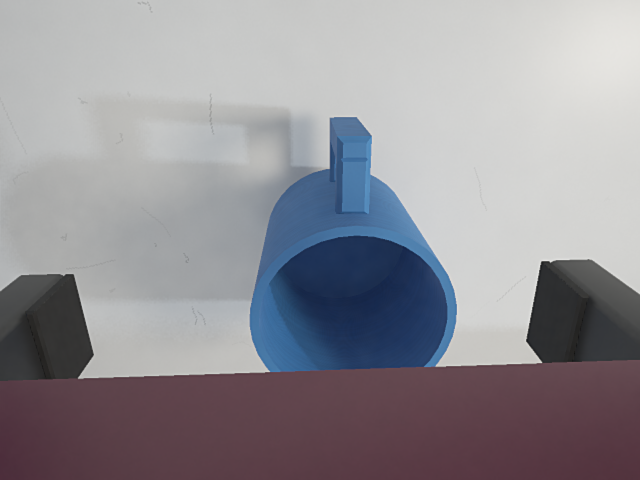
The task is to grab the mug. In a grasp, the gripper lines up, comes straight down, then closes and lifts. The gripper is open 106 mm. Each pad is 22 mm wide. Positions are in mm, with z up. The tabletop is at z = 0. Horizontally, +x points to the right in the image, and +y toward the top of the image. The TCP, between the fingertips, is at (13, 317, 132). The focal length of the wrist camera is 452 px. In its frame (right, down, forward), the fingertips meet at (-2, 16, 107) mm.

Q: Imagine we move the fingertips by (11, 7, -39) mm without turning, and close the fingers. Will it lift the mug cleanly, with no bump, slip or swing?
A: No

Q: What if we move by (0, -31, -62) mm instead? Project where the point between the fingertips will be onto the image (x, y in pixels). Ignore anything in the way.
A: (309, 294)

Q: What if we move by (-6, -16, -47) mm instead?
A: (291, 276)

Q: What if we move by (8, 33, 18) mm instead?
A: (356, 196)

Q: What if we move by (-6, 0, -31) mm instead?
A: (291, 255)

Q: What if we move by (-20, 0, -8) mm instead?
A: (229, 293)

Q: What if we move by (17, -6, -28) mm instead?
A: (365, 275)

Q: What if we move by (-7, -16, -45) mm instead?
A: (288, 282)
